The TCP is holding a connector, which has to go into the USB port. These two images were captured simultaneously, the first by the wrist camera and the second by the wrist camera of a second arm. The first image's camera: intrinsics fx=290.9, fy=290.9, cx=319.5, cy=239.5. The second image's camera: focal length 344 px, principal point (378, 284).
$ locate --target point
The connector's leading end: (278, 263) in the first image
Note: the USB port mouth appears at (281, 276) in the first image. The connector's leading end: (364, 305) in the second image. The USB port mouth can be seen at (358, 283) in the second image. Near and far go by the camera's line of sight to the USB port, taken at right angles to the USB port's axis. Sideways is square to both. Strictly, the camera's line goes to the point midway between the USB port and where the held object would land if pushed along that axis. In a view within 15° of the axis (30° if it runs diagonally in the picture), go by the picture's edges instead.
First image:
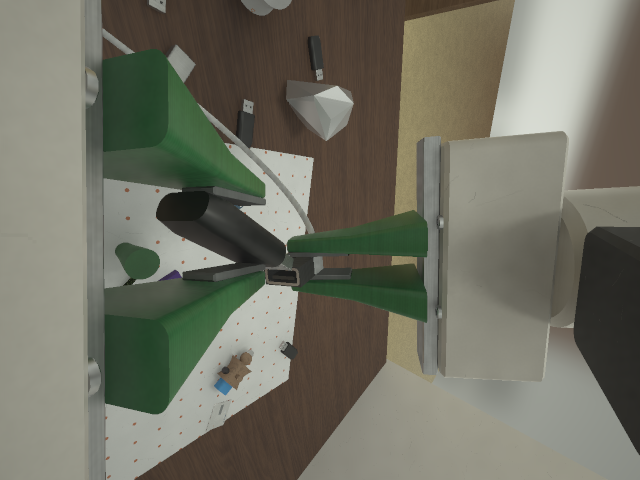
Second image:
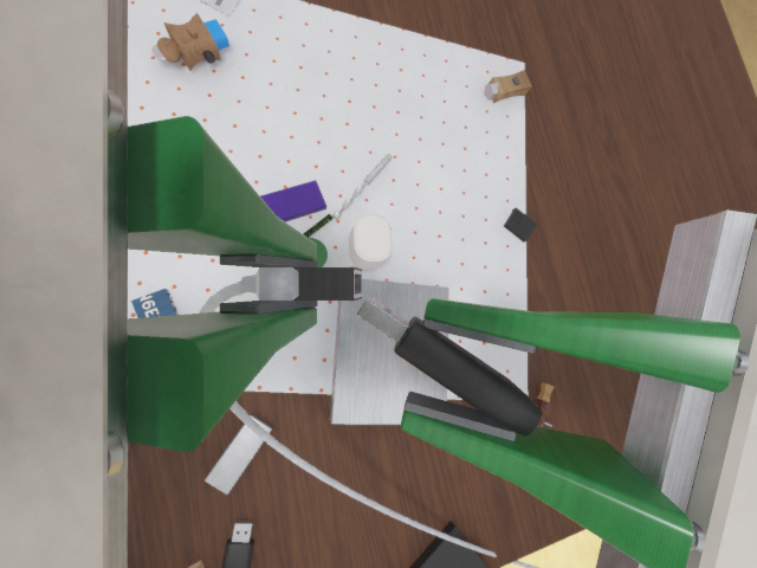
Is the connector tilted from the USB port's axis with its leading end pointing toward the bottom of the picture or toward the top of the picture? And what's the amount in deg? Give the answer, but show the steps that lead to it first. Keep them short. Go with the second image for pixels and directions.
Leading end at (364, 305)
30 mm back along its center line: (465, 373)
If it were straight, that would be at (486, 306)
The difference has a component of 68.0 px toward the bottom of the picture
At about 4.09 px/mm, that's 68.0 / 4.09 = 16.6 mm
Its tail end leans asin(16.6 / 30) = 34° that way, so its leading end points toward the top of the picture
=> up, 34°
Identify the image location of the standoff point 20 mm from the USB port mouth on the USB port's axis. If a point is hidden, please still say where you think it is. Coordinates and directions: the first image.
(250, 297)
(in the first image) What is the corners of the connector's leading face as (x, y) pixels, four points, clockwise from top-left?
(265, 257), (294, 258), (291, 270), (263, 268)
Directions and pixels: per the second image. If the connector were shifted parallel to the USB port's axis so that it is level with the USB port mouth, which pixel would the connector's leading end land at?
(358, 305)
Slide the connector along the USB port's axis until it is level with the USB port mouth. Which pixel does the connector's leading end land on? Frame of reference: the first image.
(280, 262)
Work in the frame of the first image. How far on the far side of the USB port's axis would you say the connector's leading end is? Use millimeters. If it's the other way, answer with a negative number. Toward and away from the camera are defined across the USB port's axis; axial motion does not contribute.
-2.9
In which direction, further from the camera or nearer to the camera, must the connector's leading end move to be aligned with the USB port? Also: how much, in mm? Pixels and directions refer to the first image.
further, 2.9 mm
